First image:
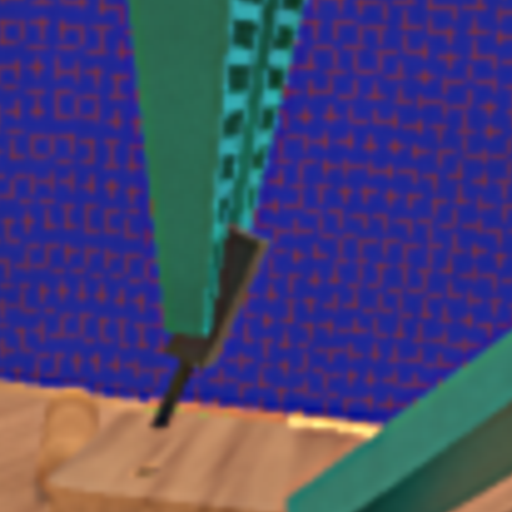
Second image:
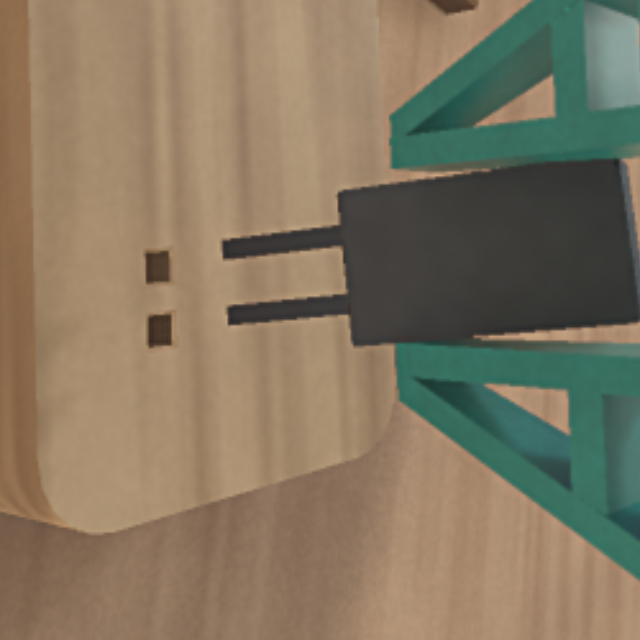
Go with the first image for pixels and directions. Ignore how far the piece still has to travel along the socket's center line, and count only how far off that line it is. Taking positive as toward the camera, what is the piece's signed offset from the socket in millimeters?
-1.0 mm

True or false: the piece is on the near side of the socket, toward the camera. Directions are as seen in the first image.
False

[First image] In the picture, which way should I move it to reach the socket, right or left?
left

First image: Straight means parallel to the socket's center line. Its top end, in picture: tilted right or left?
right

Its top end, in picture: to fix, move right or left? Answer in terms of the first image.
left

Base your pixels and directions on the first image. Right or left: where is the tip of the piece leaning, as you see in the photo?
left
